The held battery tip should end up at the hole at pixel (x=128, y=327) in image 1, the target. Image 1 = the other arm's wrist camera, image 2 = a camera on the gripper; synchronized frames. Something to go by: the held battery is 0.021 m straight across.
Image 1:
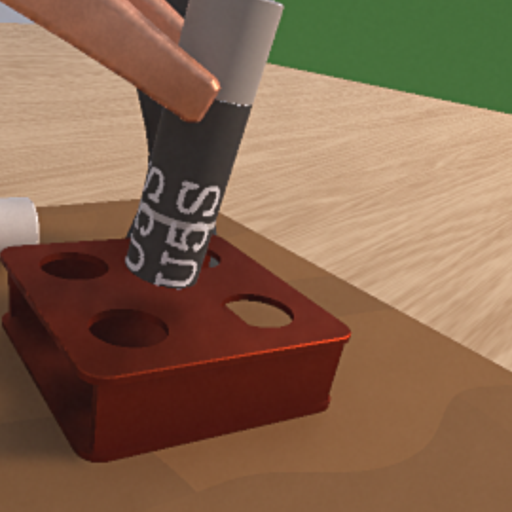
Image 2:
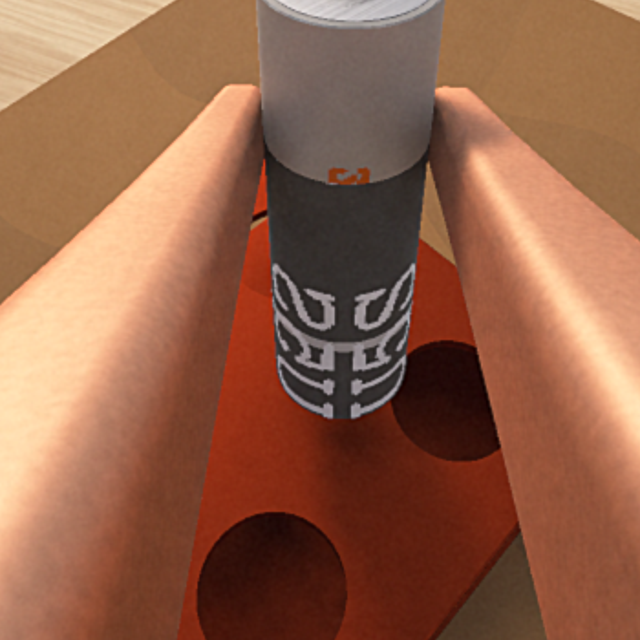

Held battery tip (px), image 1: x=161, y=271
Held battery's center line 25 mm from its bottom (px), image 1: x=185, y=185
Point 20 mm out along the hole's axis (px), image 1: x=135, y=256
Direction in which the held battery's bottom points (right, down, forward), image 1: [-0.26, 0.80, 0.54]
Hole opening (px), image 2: x=453, y=397
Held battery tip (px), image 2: x=340, y=362
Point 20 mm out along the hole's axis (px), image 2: x=473, y=339
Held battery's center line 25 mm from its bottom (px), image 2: x=343, y=257
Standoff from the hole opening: 9.1 mm
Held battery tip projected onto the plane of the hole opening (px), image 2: x=338, y=387
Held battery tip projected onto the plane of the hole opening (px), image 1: x=157, y=300
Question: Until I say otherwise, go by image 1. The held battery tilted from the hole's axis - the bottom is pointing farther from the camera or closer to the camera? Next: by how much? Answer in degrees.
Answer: 1 degree farther
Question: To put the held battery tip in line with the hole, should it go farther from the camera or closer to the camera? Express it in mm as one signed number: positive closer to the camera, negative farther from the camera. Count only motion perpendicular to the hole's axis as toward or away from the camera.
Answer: 18.4
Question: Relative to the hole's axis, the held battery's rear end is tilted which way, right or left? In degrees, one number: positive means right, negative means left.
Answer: 8
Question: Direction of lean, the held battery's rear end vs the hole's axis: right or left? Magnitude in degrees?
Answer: 8 degrees right
